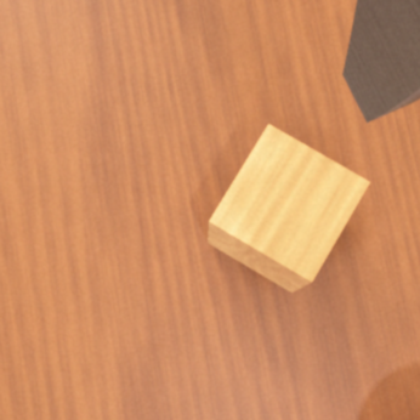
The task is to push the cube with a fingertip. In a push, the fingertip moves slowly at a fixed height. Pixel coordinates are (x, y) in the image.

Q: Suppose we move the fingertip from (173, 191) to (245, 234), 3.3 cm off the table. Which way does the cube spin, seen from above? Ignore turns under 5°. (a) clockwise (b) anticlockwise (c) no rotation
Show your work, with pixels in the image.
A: In the image, it goes mostly right.
The center of mass is at (281, 215).
The push's line passes below the center of mass.
Pushing right, below the center of mass, turns it counterclockwise.
Answer: b
